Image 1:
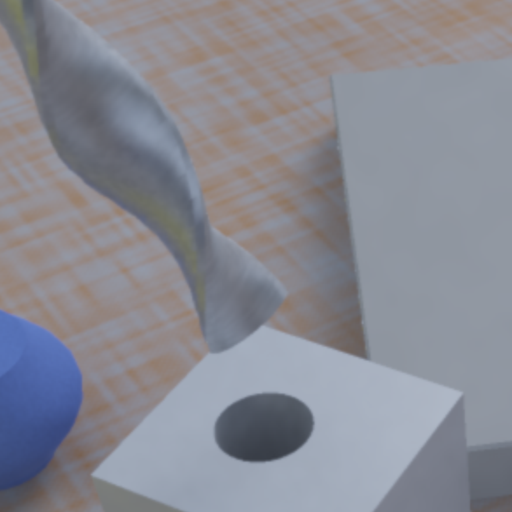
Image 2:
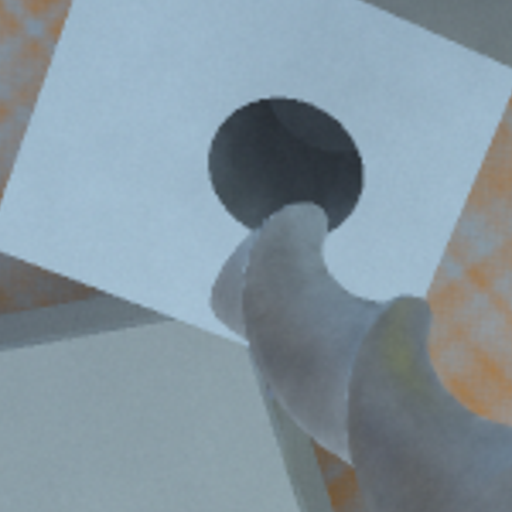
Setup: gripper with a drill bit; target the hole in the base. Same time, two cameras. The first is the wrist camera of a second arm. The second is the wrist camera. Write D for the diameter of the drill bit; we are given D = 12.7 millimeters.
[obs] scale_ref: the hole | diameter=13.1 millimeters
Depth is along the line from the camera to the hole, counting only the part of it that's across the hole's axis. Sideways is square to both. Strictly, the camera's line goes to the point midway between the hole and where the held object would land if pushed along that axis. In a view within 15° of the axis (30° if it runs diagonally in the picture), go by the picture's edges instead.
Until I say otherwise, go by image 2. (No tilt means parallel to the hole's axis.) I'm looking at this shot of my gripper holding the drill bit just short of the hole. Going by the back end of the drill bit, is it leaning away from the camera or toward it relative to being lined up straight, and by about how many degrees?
Toward the camera, 13°

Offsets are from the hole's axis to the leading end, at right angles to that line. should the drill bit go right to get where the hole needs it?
no

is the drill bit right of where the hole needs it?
yes

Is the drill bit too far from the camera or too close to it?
Too far from the camera, by 3.3 mm.

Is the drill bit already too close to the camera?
No
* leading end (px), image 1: (248, 320)
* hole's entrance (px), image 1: (264, 426)
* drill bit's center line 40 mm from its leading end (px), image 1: (55, 52)
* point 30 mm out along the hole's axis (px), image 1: (224, 240)
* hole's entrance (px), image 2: (286, 170)
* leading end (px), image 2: (269, 262)
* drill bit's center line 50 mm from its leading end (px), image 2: (434, 439)
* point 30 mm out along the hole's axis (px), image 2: (228, 270)
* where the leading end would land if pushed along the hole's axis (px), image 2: (294, 214)
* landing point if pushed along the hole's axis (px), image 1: (266, 405)

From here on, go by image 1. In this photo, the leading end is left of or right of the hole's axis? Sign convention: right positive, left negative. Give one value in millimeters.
0.9

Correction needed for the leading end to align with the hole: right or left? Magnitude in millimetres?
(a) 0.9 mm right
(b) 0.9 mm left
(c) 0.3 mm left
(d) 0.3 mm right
b
